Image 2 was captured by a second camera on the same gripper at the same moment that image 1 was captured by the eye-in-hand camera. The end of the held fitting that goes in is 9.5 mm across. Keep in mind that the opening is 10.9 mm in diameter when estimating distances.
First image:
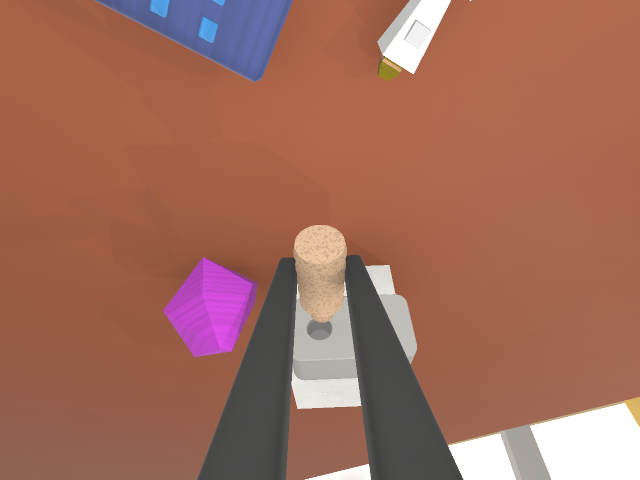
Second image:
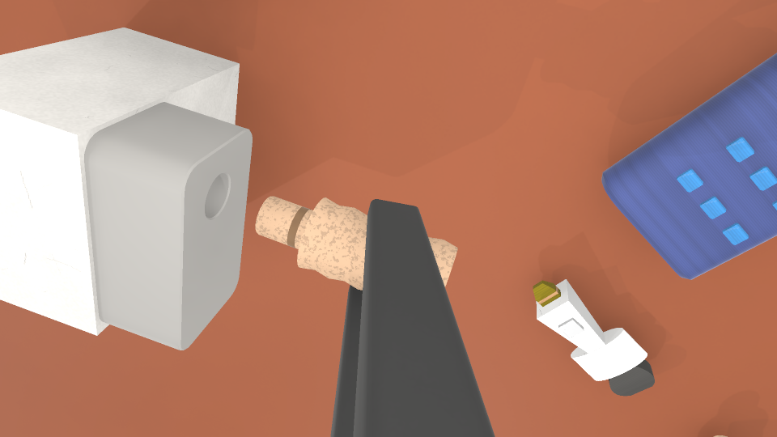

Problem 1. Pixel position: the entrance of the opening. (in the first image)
(319, 327)

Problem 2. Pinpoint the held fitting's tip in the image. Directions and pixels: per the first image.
(322, 312)

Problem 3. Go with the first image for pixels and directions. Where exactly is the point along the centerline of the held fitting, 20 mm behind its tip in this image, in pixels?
(321, 285)

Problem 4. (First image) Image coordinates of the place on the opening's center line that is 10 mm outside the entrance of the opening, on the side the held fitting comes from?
(318, 316)

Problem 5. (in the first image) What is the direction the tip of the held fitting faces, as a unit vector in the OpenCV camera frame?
[0.01, 0.64, 0.77]

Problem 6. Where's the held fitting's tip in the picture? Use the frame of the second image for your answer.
(265, 214)

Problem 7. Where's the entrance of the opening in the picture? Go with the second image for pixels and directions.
(218, 196)

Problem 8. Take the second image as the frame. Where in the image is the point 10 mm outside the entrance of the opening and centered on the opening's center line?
(258, 209)

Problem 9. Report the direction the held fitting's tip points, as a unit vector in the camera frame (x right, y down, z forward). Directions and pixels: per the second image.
[-0.94, -0.33, 0.11]

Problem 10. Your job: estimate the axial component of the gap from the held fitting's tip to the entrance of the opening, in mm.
11.4

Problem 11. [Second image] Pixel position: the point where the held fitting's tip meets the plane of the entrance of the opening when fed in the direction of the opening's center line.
(219, 199)

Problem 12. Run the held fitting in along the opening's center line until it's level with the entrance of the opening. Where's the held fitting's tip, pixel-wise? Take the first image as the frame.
(322, 325)

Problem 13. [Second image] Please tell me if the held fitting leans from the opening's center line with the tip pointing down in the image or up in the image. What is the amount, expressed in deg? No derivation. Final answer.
1° up

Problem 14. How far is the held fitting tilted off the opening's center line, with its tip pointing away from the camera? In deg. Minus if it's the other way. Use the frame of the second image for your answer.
2

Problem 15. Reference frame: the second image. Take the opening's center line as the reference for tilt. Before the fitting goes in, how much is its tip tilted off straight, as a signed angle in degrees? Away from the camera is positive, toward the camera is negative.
+2°

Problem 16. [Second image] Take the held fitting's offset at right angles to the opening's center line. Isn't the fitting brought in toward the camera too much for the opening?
No

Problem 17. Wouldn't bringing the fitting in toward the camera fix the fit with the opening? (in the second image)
Yes

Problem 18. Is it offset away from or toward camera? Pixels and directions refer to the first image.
Away
